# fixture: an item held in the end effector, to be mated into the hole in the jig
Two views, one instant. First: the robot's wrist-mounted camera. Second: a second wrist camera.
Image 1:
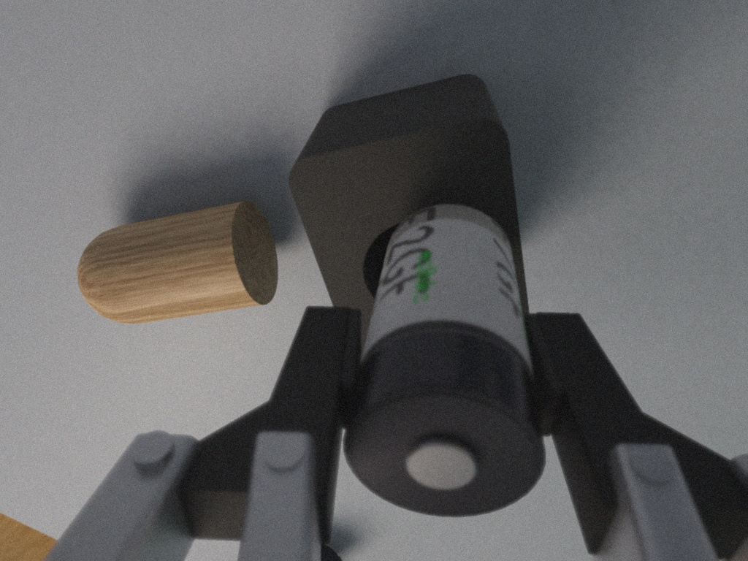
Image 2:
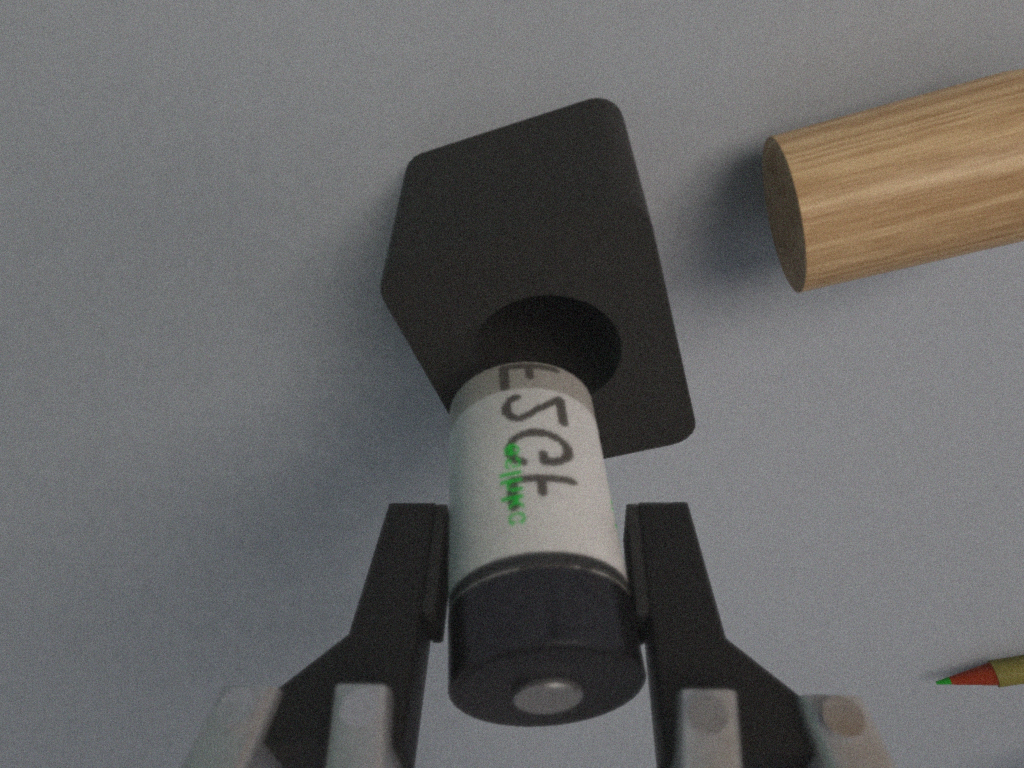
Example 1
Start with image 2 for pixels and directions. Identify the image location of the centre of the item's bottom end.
(521, 413)
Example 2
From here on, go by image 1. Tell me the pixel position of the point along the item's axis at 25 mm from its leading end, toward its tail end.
(445, 336)
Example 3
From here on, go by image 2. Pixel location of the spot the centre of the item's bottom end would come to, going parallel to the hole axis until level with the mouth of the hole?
(520, 386)
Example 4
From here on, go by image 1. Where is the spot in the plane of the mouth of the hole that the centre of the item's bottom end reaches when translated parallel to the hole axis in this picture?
(446, 243)
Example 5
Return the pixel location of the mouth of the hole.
(421, 272)
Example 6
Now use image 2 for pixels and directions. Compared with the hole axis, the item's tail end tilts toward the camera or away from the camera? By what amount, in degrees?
0°
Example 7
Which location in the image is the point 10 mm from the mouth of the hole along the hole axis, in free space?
(548, 394)
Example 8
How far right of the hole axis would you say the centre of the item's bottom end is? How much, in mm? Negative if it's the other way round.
-5.0
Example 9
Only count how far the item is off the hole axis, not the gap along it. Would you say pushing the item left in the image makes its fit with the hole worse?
Yes
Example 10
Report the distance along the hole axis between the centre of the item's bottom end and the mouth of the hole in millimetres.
7.0 mm
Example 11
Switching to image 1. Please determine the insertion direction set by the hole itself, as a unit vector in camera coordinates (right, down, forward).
[0.08, -0.55, 0.83]
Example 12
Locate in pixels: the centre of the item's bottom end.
(448, 260)
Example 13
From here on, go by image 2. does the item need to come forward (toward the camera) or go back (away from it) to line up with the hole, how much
forward, 7.8 mm
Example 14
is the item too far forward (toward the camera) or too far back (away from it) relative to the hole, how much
too far back, 7.8 mm
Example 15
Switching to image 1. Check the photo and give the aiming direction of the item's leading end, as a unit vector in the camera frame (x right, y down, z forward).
[0.14, -0.55, 0.83]
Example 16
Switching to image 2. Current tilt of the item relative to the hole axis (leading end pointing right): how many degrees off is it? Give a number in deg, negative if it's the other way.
-3
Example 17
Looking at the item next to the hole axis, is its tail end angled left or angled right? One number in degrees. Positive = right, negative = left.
3
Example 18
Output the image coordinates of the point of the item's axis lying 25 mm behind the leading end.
(532, 529)
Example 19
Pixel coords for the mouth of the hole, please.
(546, 355)
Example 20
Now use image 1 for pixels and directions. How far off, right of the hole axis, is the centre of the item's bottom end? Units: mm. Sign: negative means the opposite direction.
5.8
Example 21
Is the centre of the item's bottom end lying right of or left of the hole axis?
Right
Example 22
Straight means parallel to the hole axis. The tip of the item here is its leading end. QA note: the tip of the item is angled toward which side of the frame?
Right
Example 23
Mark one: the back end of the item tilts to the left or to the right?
left
